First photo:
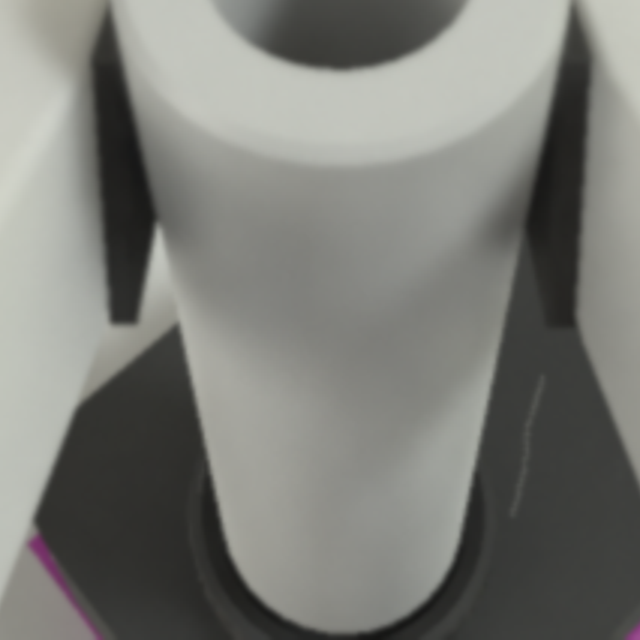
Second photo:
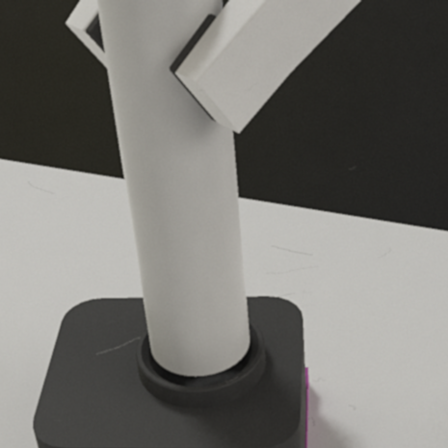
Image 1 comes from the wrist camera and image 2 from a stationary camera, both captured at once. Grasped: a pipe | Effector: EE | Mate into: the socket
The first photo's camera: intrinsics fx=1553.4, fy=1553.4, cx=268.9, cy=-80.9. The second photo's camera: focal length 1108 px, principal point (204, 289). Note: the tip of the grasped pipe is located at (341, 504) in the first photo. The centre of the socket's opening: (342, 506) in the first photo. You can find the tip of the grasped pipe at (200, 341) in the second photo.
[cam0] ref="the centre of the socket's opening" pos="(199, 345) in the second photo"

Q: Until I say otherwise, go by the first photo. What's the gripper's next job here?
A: It's lined up and straight, so guide it straight in.
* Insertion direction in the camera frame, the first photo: [0.04, 0.60, 0.80]
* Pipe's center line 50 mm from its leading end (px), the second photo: (182, 195)
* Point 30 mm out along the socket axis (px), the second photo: (189, 262)
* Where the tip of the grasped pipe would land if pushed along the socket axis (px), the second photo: (200, 345)
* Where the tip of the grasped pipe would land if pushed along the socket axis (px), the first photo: (341, 508)
